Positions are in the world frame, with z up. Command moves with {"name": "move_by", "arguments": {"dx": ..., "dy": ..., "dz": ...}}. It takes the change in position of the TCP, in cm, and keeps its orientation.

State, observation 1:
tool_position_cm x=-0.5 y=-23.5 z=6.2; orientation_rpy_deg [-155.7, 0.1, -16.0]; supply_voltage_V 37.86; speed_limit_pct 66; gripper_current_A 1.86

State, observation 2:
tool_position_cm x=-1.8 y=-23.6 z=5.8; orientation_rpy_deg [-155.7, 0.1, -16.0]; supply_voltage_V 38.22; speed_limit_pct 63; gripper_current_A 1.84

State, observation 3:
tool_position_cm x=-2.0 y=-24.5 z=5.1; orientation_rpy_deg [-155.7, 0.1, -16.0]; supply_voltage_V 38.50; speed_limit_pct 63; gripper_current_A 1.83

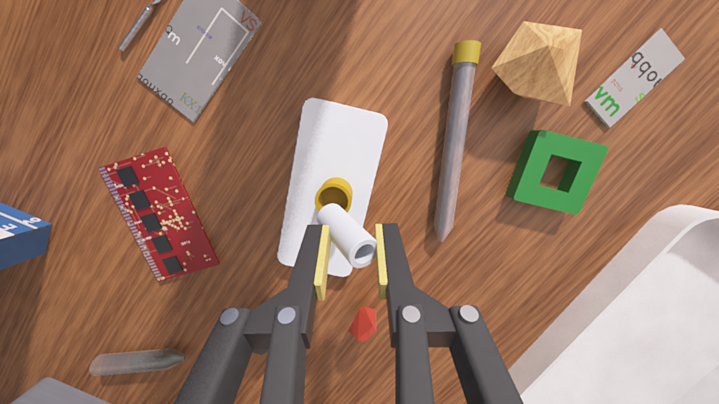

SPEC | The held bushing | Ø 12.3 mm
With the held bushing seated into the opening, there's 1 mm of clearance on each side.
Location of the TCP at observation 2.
x=-1.8 y=-23.6 z=5.8

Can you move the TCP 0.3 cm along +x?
{"name": "move_by", "arguments": {"dx": 0.3, "dy": 0.0, "dz": 0.0}}
